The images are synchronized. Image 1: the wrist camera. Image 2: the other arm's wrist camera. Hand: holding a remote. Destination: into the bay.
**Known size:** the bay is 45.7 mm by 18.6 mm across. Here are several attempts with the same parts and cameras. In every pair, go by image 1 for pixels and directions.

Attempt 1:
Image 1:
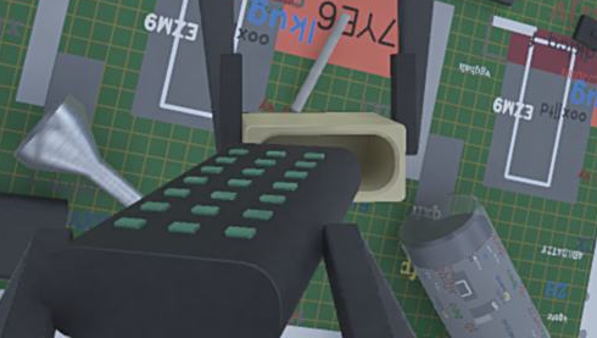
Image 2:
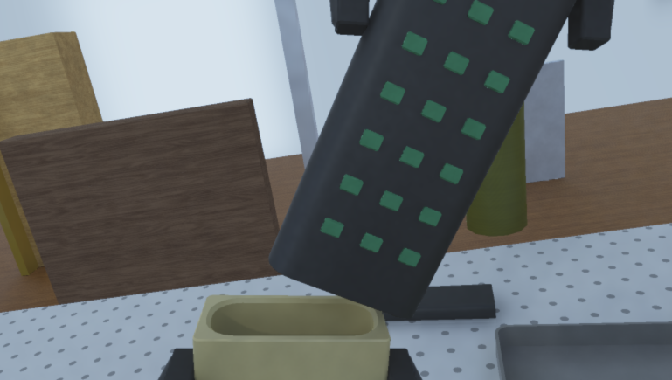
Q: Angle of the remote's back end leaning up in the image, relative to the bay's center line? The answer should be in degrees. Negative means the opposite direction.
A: -2
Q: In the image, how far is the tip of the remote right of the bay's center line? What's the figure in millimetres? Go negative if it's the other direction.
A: -13.4
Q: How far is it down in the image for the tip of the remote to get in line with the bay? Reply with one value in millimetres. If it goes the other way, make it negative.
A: -0.3
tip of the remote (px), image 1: (289, 171)
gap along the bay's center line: 9.5 mm

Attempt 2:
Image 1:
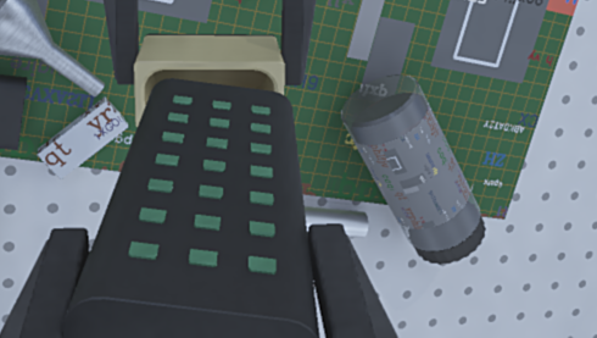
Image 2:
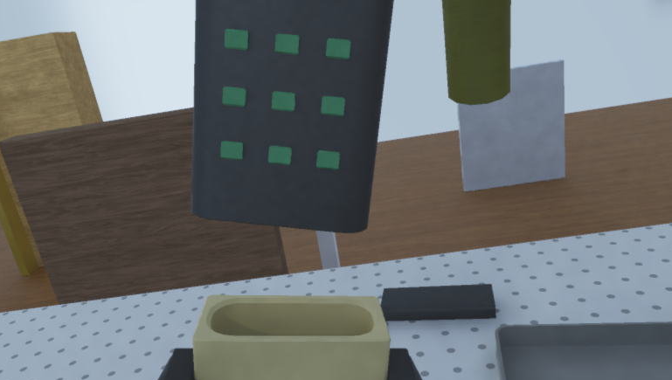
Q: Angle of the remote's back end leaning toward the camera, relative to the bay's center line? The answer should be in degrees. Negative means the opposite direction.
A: -3
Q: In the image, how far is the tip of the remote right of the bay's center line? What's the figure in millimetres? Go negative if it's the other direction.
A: 3.6
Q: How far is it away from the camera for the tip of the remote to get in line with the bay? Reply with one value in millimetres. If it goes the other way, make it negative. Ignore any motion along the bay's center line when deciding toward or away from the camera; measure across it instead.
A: 6.8
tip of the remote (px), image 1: (220, 109)
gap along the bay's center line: 31.9 mm

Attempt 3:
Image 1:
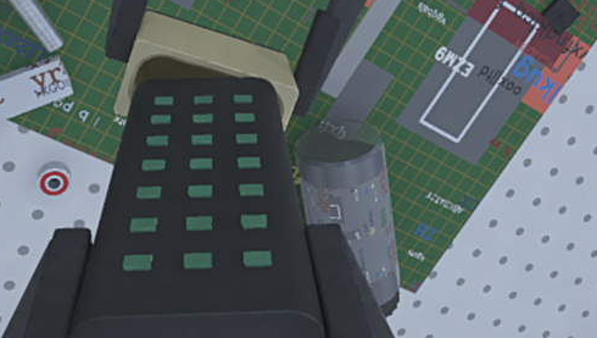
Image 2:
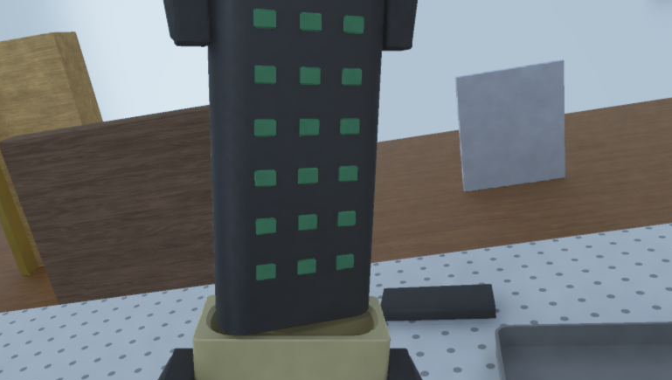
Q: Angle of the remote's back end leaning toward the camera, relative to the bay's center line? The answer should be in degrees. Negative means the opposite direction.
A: -3
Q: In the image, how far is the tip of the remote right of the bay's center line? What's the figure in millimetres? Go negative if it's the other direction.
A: -0.5
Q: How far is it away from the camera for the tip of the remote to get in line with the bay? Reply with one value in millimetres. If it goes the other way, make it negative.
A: -0.2
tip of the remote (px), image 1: (205, 102)
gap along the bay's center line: 0.8 mm

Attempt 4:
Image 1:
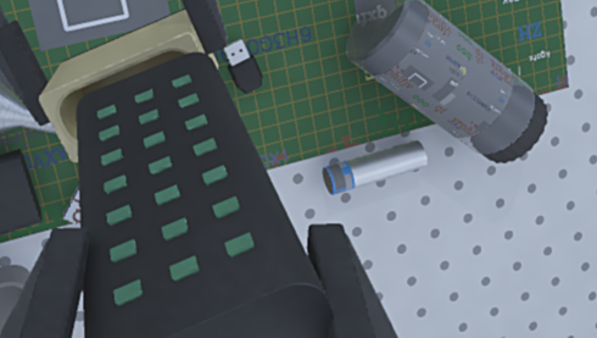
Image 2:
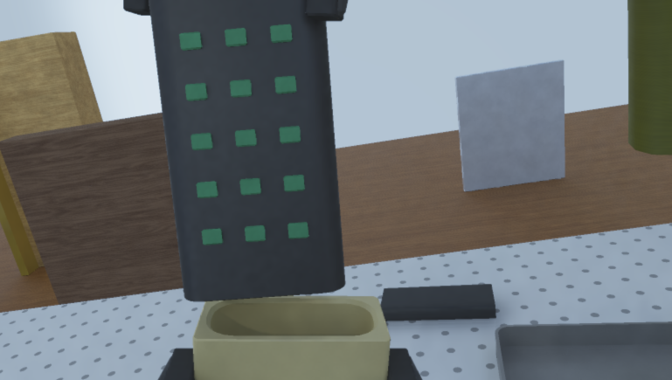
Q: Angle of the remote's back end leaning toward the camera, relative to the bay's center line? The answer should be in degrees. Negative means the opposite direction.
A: -5
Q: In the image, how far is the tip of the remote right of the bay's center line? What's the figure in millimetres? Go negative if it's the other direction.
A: 5.2
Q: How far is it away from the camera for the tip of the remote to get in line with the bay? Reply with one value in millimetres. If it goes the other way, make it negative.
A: 5.6
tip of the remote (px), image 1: (149, 95)
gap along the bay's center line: 9.1 mm
